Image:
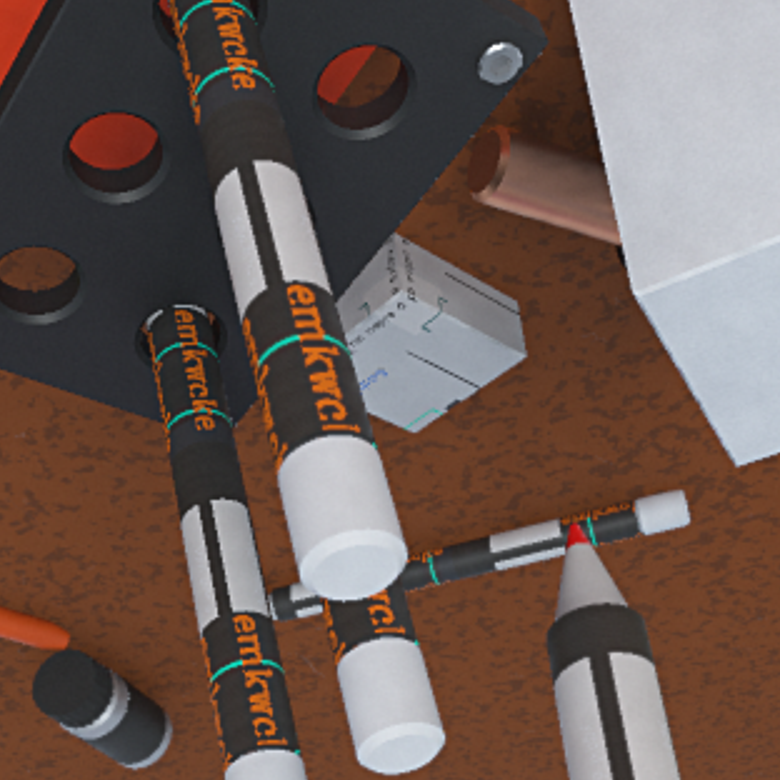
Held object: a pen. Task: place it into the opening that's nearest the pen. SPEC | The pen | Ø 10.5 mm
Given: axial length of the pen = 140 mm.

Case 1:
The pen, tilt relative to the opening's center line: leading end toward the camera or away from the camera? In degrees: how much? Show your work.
Leading end at [574, 527]
20 mm back along its center line: [603, 673]
If it were straight, that would be at [629, 674]
The difference has a component of 6.9 px toward the camera
At about 4.78 px/mm, that's 6.9 / 4.78 = 1.4 mm
Its tail end leans asin(1.4 / 20) = 4° that way, so its leading end points away from the camera
So: Away, 4°

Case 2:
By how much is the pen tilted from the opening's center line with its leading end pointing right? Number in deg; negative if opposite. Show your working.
Leading end at [574, 527]
20 mm back along its center line: [603, 673]
If it were straight, that would be at [629, 674]
The difference has a component of 24.5 px left
At about 9.8 px/mm, that's 24.5 / 9.8 = 2.5 mm
Its tail end leans asin(2.5 / 20) = 7° that way, so its leading end points right
So: 7

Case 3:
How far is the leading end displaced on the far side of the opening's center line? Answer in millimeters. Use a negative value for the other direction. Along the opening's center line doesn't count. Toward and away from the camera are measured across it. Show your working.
Leading end at [574, 527], opening at [364, 93]
Gap along the axis ≈ 82.9 mm
Pushed straight in, it lands at [409, 88]
Its miss has a component of 13.4 px away from the camera
Scale that way ≈ 5.93 px/mm
Offset = 13.4 / 5.93 = 2.3 mm
So: 2.3

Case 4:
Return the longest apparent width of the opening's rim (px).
95 px

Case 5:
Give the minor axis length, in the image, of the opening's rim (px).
79 px

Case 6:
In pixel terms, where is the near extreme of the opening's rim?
[350, 54]

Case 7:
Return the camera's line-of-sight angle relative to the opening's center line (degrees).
36°

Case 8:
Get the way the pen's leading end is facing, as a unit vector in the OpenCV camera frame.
[-0.06, -0.80, 0.59]

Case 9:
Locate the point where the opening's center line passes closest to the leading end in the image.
[517, 535]
